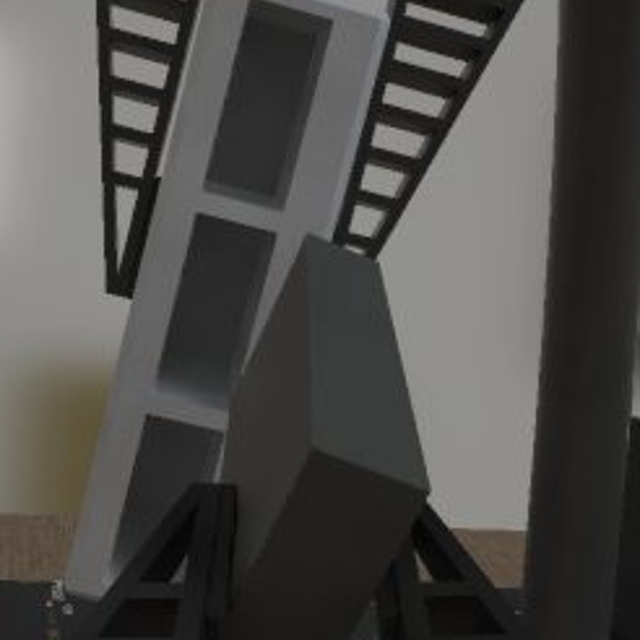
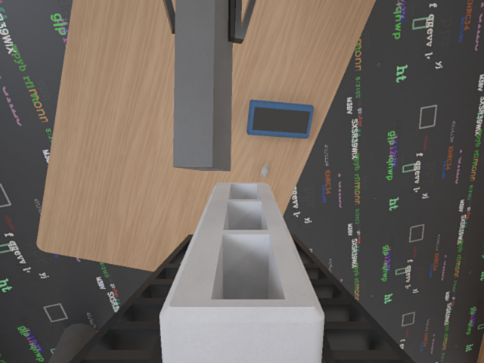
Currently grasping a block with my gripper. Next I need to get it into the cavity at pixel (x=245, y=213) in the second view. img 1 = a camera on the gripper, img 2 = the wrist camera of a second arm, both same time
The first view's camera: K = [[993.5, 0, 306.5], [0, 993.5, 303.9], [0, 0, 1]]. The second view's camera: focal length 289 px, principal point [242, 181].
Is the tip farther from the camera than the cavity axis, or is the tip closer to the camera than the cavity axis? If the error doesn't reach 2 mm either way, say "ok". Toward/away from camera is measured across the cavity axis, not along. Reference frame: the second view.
closer
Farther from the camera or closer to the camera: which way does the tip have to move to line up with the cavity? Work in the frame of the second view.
farther
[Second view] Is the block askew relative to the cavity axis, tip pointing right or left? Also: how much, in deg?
left, 2°
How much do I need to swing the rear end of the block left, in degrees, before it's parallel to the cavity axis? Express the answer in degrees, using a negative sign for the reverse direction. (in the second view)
2
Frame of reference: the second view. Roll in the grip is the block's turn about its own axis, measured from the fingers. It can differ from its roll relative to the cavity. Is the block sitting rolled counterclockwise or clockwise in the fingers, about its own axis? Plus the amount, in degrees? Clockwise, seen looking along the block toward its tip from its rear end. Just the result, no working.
clockwise, 24°
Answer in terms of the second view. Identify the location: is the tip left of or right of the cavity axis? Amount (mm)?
left, 18.6 mm
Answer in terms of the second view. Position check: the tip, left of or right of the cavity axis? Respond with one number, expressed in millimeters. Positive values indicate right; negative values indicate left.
-18.6
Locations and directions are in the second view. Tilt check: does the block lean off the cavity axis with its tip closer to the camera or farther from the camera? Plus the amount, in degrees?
closer, 11°
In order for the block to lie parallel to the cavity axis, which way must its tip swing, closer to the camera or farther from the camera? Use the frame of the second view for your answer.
farther
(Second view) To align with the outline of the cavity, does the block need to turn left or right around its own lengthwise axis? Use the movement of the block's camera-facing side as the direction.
right
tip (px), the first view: [303, 331]
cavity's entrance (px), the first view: [213, 314]
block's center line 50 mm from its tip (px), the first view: [304, 451]
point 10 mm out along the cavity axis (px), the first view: [213, 323]
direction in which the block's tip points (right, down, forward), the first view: [-0.01, -0.36, 0.93]
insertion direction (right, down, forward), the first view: [-0.08, -0.18, 0.98]
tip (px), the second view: [206, 169]
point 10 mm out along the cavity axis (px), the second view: [245, 194]
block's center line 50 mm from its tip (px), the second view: [207, 61]
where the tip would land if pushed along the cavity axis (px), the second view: [207, 217]
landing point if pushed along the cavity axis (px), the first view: [296, 311]
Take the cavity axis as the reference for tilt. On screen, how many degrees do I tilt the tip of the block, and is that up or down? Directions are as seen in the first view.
11°, down
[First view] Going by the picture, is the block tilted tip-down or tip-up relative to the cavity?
tip-up
